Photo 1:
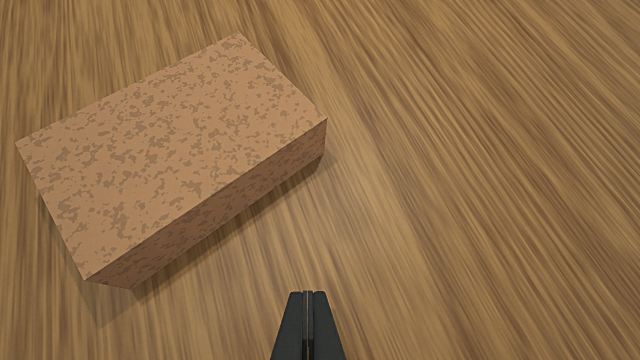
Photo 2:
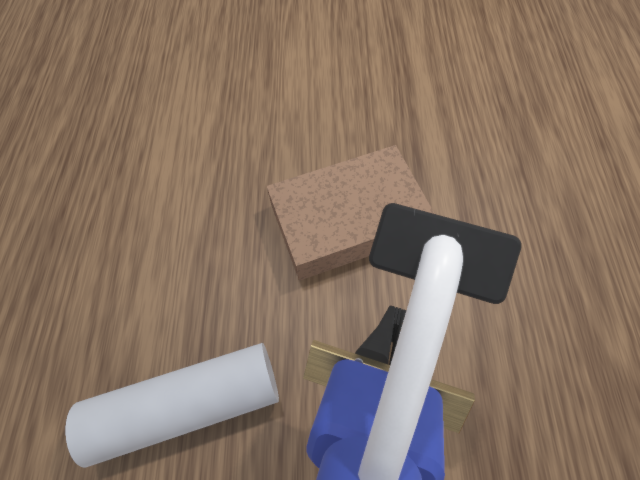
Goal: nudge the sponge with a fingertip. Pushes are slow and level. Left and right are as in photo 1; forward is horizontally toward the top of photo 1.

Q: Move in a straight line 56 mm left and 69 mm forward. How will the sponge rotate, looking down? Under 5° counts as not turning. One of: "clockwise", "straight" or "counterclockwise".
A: straight

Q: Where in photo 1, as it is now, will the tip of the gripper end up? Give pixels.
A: [193, 147]
